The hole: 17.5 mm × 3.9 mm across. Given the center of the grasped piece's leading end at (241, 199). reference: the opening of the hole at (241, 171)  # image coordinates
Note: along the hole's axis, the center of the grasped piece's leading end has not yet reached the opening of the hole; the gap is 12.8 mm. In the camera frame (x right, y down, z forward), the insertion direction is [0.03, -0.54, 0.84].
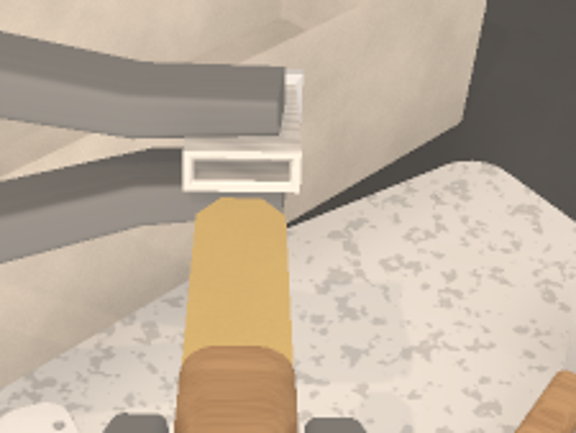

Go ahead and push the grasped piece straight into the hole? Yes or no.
Yes. It's lined up and straight, so guide it straight in.
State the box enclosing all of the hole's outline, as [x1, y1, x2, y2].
[192, 160, 290, 183]
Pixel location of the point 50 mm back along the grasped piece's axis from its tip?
(238, 341)
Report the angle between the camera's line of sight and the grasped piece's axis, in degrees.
23°
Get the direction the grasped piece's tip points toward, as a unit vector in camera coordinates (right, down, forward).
[0.03, -0.54, 0.84]
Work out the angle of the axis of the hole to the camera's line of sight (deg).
22°
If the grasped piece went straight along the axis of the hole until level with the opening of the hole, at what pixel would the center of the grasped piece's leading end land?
(241, 171)
